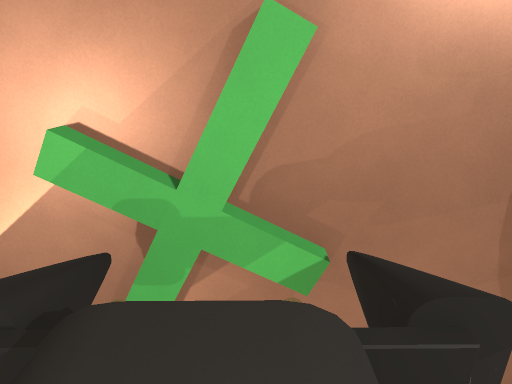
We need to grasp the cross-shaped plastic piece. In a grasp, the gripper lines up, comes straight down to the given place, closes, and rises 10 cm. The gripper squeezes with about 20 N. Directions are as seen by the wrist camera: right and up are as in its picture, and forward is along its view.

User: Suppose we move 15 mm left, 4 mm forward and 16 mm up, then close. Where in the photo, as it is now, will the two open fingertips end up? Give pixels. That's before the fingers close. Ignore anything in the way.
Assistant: [78, 215] and [305, 213]

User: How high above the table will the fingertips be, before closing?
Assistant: 4 mm

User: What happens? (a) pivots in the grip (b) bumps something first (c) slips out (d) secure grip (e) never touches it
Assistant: d
